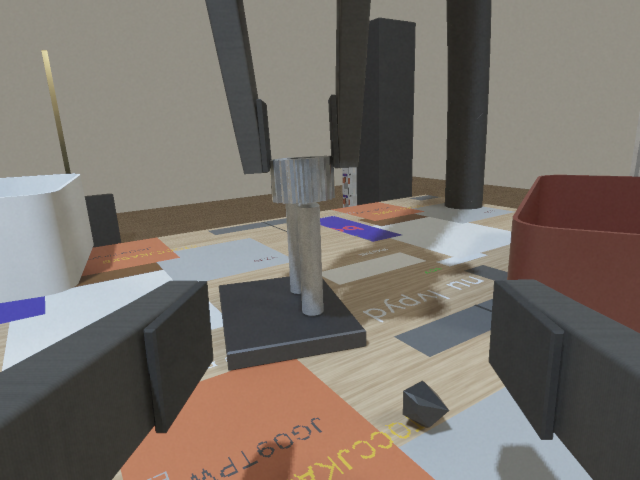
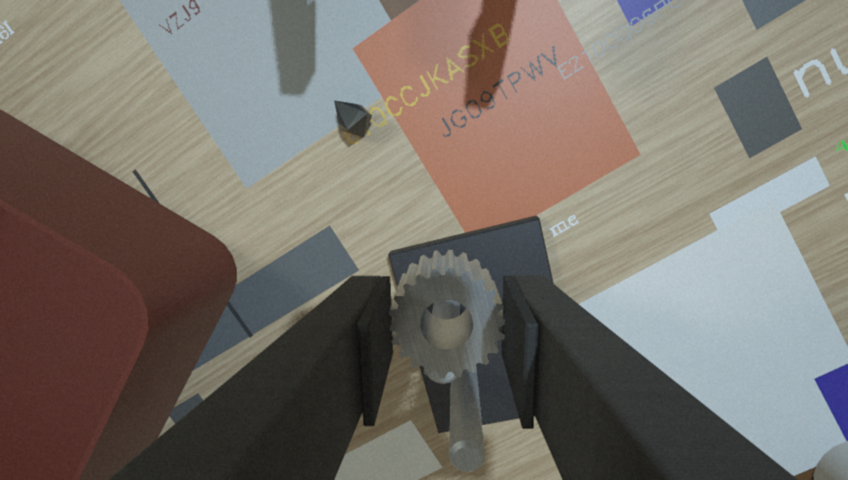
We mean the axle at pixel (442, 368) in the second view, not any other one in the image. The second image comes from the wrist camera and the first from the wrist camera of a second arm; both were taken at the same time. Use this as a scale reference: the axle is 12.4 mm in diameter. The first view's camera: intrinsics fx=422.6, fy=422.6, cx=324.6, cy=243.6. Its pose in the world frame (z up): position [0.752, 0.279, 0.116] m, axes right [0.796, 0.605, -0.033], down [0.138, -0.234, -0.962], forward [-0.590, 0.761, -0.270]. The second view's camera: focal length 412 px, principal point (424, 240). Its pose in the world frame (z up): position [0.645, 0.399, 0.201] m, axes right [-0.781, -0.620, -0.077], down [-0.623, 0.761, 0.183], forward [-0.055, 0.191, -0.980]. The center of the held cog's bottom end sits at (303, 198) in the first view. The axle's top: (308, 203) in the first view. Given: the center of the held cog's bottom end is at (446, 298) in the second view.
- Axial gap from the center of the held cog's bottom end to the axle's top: 6.8 mm
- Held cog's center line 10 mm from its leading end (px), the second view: (446, 311)
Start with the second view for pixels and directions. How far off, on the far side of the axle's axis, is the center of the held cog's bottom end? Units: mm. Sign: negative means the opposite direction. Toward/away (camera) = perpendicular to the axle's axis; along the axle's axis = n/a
-26.3
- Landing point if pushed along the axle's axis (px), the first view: (304, 212)
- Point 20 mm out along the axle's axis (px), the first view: (306, 165)
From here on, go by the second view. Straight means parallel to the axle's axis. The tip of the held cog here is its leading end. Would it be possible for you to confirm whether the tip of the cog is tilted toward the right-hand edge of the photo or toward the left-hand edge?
It is tilted toward the left-hand edge.
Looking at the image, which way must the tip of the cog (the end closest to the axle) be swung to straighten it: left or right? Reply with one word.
right
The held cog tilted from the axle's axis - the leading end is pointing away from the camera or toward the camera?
Toward
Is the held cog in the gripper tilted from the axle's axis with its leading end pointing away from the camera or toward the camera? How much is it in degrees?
2 degrees toward
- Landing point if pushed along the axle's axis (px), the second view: (447, 291)
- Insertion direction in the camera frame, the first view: [0.03, 0.96, 0.27]
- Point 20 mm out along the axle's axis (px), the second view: (440, 403)
